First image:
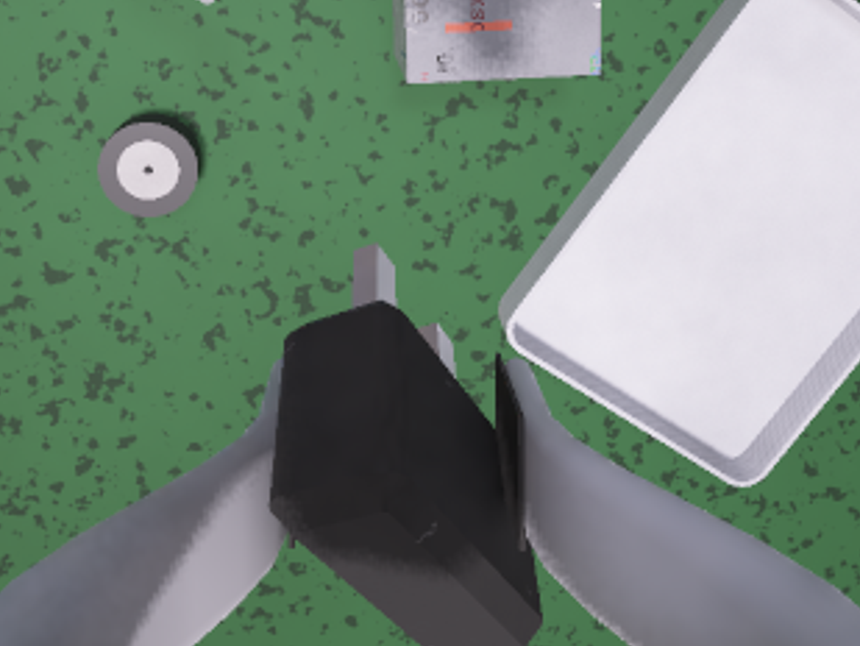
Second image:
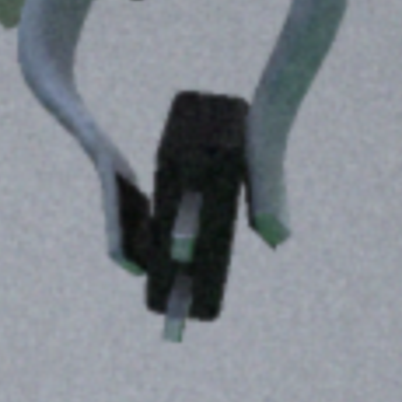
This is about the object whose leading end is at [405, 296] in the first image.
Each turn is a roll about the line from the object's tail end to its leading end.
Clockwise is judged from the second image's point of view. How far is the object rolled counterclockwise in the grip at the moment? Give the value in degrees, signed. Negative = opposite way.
-27
